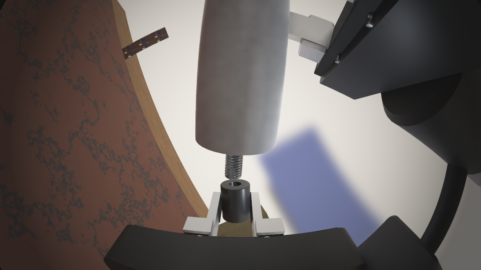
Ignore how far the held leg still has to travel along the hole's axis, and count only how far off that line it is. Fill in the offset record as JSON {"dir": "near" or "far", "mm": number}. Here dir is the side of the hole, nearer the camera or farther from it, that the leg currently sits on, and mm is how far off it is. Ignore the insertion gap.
{"dir": "near", "mm": 41.1}
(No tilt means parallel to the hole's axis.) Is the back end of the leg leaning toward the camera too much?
Yes
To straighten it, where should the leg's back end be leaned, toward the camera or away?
It should be leaned away from the camera.
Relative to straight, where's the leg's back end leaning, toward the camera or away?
It's leaning toward the camera.
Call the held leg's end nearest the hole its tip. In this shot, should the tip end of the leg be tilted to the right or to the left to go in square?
It should be tilted to the right.
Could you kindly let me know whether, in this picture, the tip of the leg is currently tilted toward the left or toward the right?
The tip is tilted toward the left.
